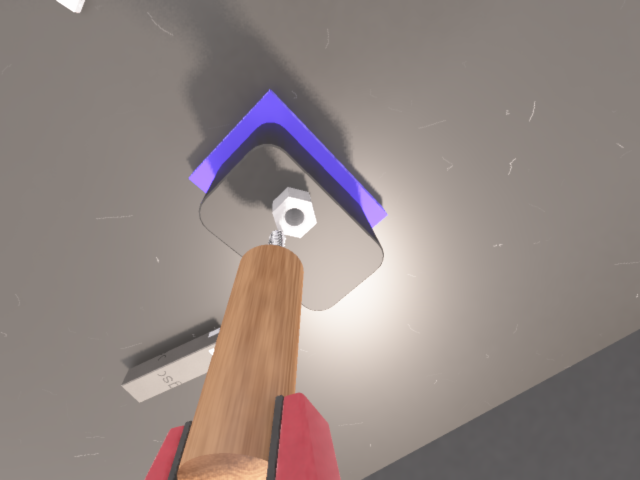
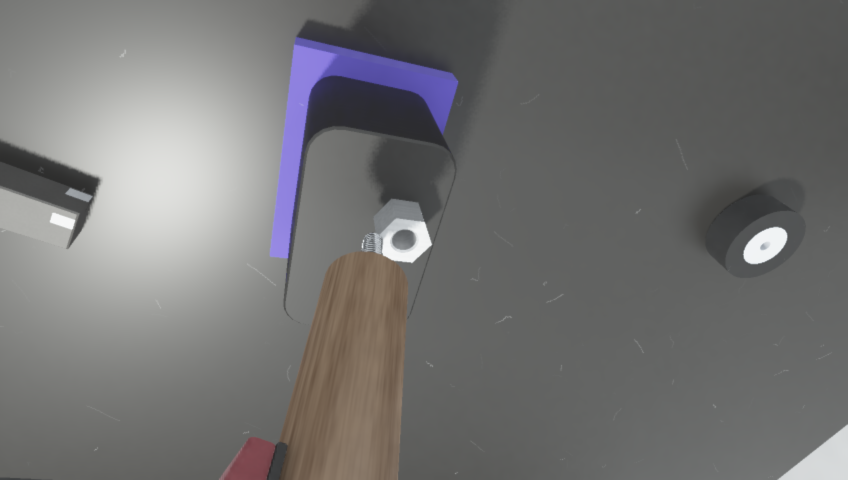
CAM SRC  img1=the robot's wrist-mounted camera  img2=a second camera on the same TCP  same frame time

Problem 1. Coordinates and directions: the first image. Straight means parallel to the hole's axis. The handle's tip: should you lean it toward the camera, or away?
away
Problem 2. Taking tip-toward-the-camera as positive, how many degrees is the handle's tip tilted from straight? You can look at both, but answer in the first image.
8 degrees
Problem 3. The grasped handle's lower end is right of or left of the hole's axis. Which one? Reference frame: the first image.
left
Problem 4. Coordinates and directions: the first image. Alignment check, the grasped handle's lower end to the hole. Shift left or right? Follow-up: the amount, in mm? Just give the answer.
6.5 mm right
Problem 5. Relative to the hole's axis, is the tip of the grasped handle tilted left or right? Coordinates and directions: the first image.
right
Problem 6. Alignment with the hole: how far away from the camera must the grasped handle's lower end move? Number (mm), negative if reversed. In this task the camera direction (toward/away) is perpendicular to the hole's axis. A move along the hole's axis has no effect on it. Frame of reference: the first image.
-6.8
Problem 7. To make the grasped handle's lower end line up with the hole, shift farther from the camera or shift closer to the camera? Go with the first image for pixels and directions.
closer
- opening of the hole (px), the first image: [294, 217]
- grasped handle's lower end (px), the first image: [277, 236]
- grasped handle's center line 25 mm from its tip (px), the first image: [269, 279]
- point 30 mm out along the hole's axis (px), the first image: [297, 256]
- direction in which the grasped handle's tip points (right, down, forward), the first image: [0.01, -0.57, 0.83]
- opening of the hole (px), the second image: [404, 241]
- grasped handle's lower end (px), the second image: [373, 240]
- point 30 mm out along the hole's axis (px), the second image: [420, 308]
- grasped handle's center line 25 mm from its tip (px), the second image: [364, 296]
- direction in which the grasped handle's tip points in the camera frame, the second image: [0.01, -0.57, 0.83]
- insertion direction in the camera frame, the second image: [-0.16, -0.57, 0.81]
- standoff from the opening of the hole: 1.3 mm
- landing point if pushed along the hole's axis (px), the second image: [373, 238]
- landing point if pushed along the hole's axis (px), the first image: [277, 234]
